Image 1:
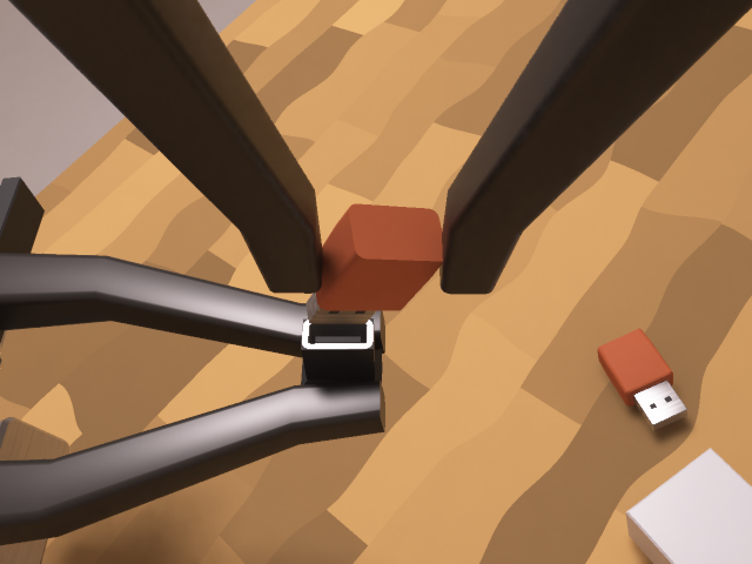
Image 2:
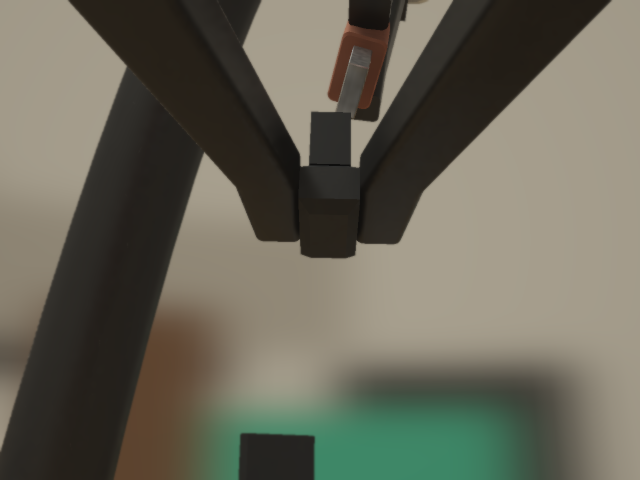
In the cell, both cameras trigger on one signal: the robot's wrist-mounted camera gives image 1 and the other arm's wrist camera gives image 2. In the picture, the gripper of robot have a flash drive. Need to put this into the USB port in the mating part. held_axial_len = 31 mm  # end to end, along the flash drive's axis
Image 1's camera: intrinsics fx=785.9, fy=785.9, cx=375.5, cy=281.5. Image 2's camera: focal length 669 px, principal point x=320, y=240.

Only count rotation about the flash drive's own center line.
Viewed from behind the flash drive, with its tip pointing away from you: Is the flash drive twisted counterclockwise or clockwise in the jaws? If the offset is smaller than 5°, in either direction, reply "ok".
Counterclockwise
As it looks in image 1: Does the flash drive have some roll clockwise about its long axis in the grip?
No
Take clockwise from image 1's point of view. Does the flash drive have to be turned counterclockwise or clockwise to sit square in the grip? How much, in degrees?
10° clockwise
